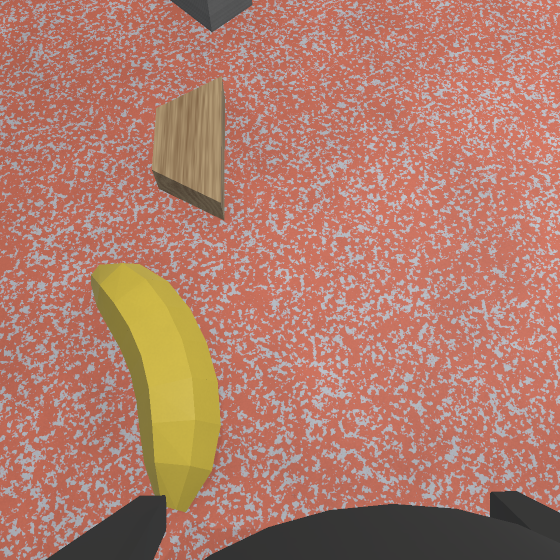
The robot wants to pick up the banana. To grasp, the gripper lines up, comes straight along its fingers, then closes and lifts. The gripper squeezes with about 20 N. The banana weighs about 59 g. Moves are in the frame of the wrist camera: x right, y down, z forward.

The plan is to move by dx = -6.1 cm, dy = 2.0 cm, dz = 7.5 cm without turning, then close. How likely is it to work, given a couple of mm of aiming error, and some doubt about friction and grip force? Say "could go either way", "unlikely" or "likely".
could go either way

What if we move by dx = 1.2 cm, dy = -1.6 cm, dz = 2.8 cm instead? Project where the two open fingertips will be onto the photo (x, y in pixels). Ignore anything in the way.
[229, 413] and [495, 410]

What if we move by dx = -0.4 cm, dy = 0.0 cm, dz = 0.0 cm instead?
[147, 511] and [471, 507]

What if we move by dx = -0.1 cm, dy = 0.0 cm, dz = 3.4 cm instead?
[186, 464] and [443, 461]

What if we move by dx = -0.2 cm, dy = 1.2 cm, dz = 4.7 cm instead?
[189, 487] and [427, 484]
